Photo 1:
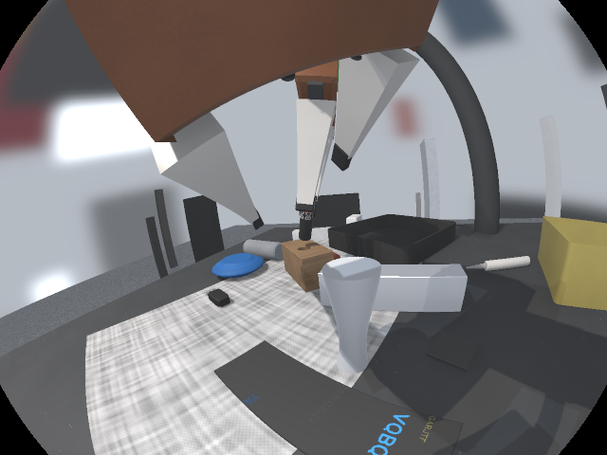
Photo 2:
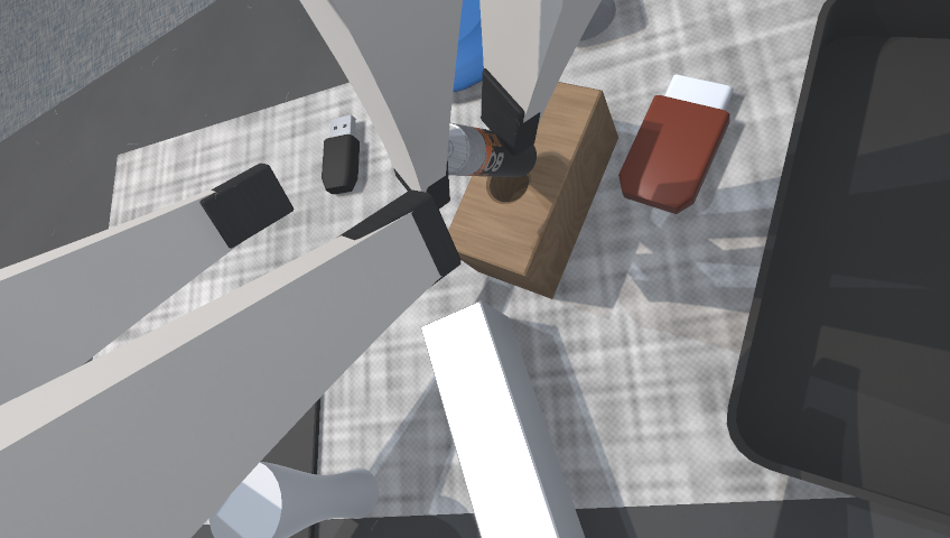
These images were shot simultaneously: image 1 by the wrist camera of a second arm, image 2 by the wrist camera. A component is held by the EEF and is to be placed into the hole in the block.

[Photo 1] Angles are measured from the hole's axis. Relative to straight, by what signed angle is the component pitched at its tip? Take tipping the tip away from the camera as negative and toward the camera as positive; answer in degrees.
-20.6°

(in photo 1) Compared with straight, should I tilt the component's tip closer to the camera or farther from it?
Closer to the camera.

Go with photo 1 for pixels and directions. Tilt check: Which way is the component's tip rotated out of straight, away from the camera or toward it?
The tip is rotated 20.6° away from the camera.

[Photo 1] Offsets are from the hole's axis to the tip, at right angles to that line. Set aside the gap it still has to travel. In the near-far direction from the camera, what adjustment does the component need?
Move it nearer the camera.

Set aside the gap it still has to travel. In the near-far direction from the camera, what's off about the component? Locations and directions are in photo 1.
It's too far from the camera.

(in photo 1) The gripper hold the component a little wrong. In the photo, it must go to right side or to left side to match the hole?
Left side

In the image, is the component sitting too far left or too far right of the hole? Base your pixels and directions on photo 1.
Right

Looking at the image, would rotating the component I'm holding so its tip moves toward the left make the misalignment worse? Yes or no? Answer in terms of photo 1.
Yes
